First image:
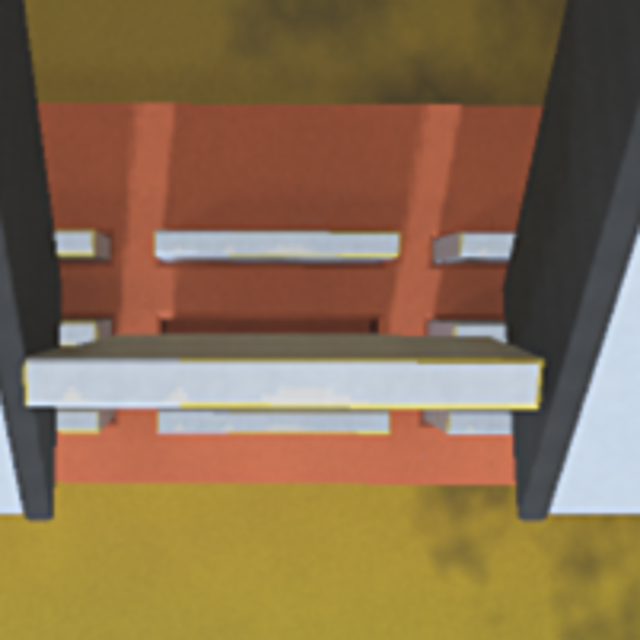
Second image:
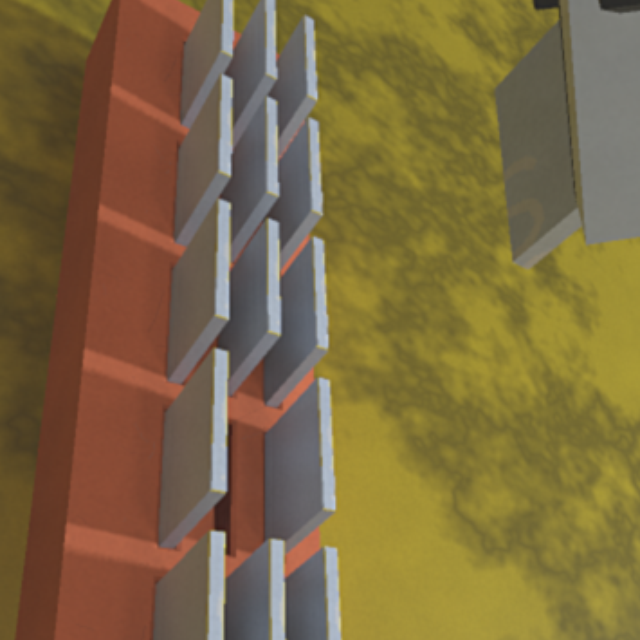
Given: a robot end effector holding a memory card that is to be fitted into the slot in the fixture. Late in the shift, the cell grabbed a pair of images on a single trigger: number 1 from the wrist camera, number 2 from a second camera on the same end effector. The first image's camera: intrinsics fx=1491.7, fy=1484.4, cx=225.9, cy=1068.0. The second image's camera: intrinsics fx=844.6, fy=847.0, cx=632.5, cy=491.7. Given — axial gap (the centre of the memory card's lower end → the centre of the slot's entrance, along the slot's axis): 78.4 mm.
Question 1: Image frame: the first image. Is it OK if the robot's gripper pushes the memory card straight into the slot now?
Not yet. Tilt the memory card's rear end 4° right, pivoting on its leading end. Then slide it straight in.

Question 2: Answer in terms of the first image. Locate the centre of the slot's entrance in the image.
[270, 331]

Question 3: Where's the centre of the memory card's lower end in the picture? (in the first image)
[301, 352]

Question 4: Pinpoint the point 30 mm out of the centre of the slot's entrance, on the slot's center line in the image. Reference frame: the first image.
[278, 337]

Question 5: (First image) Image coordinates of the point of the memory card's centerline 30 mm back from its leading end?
[281, 380]

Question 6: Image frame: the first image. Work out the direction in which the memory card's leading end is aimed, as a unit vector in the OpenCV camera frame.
[0.08, -0.47, 0.88]

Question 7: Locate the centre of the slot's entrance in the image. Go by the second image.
[224, 484]

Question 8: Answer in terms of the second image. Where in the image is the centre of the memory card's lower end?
[509, 176]

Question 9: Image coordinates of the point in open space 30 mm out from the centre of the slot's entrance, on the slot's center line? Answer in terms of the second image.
[308, 394]

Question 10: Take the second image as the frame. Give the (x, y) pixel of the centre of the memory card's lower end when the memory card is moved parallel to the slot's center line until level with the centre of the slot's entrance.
[224, 484]

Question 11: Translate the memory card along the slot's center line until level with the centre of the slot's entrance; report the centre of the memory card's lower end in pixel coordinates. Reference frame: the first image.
[270, 330]
